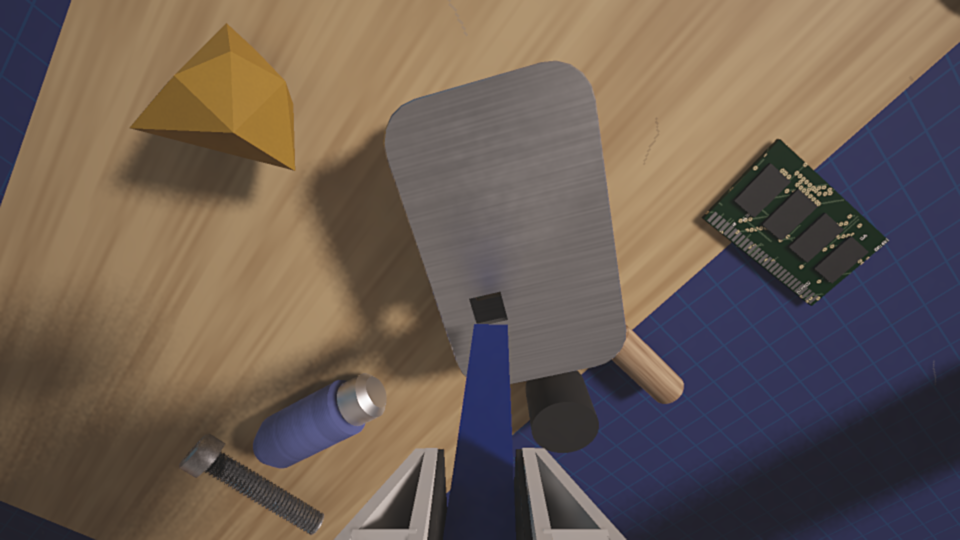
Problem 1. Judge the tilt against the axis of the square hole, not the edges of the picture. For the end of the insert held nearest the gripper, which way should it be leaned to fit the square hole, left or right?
right

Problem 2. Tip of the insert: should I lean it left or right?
Left.

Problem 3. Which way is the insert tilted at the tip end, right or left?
Right

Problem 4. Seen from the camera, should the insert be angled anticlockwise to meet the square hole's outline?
Yes

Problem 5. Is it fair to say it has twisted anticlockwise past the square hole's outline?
No

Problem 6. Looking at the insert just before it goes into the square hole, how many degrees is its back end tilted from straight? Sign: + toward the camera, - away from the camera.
+5°

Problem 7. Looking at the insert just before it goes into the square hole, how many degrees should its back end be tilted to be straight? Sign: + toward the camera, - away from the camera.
-5°

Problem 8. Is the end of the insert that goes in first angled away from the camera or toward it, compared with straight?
away

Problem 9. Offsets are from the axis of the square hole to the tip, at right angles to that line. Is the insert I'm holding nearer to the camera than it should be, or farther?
It's farther than it should be.

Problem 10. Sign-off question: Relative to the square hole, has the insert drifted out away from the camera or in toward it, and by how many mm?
Out away from the camera, 2.9 mm

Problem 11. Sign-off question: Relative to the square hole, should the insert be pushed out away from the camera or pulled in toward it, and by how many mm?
In toward the camera, 2.9 mm
